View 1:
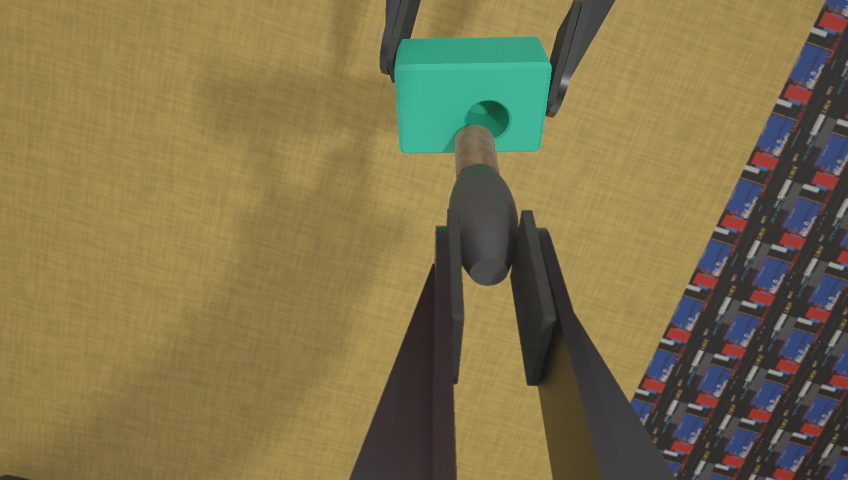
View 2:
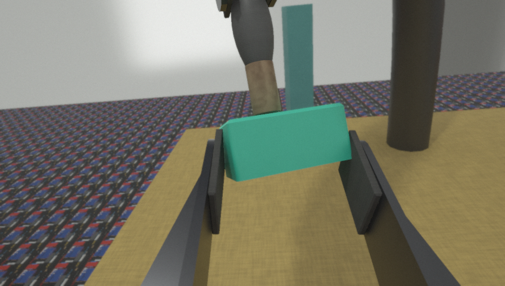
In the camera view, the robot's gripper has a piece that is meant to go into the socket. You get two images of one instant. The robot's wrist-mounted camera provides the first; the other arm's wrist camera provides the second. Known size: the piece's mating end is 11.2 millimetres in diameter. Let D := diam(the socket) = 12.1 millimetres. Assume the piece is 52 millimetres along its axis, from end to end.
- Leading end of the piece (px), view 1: [473, 142]
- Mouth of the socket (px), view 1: [487, 121]
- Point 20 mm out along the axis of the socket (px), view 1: [493, 161]
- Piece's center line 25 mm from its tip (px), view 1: [479, 194]
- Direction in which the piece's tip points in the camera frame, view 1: [0.01, -0.65, 0.76]
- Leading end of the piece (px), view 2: [267, 113]
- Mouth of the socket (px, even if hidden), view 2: [262, 118]
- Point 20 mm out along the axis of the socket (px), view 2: [253, 65]
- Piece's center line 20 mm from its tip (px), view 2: [258, 62]
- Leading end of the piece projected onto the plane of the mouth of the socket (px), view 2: [268, 118]
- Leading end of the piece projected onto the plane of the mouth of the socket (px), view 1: [473, 138]
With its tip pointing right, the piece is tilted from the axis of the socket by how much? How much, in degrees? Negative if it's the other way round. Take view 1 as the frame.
0
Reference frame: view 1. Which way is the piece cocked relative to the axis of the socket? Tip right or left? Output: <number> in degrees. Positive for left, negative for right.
0
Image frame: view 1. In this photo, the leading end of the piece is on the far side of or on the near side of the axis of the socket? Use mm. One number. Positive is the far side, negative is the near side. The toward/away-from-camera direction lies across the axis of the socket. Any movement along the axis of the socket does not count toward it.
4.4
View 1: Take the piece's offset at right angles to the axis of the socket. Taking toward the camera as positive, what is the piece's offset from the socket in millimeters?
-4.4 mm
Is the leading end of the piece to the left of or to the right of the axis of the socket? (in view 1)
Left
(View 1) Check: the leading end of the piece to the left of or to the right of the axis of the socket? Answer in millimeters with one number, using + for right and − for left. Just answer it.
-4.5
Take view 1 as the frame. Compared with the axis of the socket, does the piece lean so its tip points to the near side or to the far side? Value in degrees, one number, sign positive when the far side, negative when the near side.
0
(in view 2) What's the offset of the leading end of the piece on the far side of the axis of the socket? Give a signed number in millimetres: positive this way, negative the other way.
5.9
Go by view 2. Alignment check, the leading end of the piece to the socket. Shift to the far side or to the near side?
Near side
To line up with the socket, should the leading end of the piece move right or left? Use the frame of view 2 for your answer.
Left
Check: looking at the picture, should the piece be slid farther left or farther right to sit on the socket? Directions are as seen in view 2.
Farther left
